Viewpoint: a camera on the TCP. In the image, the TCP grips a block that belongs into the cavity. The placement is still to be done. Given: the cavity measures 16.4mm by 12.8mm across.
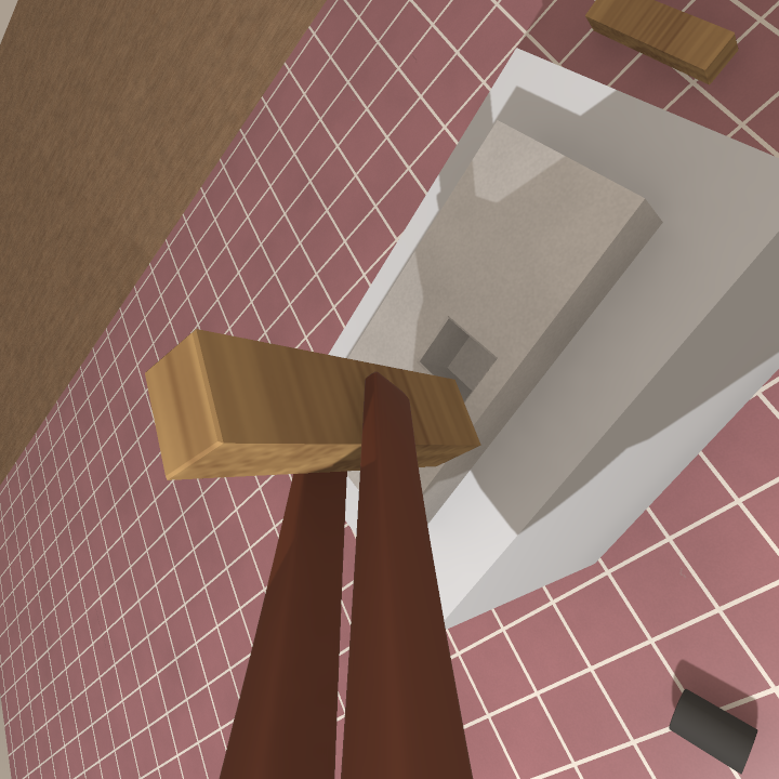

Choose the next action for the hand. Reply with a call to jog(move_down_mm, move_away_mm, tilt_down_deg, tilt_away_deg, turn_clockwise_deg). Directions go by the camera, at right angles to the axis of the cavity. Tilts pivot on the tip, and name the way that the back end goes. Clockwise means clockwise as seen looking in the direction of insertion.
jog(-14.3, 5.5, 0, 2, -25)

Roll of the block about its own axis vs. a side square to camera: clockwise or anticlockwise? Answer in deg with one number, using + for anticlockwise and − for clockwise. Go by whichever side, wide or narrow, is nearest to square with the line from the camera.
28

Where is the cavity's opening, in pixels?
(454, 359)

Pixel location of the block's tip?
(446, 423)

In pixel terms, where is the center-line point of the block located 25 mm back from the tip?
(377, 418)

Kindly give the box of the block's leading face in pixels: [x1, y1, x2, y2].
[414, 379, 482, 466]

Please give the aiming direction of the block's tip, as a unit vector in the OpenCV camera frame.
[0.59, 0.08, 0.81]

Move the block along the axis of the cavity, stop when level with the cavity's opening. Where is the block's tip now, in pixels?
(464, 424)

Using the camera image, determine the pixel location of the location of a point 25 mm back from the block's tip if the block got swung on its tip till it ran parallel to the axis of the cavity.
(373, 417)
